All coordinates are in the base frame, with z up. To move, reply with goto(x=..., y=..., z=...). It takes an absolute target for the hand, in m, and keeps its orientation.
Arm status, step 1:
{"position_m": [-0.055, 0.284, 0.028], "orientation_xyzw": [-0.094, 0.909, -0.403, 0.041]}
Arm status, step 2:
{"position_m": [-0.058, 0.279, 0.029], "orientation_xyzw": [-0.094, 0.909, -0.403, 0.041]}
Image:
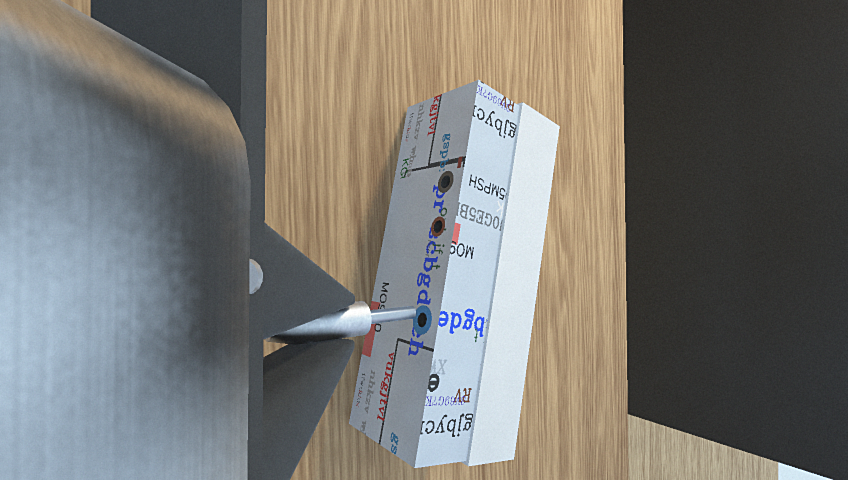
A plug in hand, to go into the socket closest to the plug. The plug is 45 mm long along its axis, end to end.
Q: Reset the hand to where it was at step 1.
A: goto(x=-0.055, y=0.284, z=0.028)
